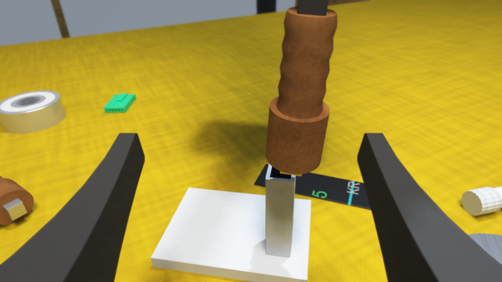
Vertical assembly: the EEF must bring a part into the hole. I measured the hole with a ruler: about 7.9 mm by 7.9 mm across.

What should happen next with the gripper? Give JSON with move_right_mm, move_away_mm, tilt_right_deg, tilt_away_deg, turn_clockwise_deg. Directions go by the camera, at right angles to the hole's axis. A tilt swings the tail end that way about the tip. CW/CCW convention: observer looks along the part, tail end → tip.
{"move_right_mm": -3.6, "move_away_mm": 10.2, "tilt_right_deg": -4, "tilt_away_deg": 1, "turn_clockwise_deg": 0}
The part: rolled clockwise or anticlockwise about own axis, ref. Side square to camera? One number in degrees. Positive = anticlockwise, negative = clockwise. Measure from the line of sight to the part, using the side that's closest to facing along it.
-0.3
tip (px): (291, 168)
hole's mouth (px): (281, 172)
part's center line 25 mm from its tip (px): (300, 102)
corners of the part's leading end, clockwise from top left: (282, 161), (302, 164), (301, 176), (279, 173)
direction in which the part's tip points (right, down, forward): [-0.04, 0.85, 0.53]
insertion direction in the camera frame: [0.02, 0.86, 0.51]
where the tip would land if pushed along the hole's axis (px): (290, 189)
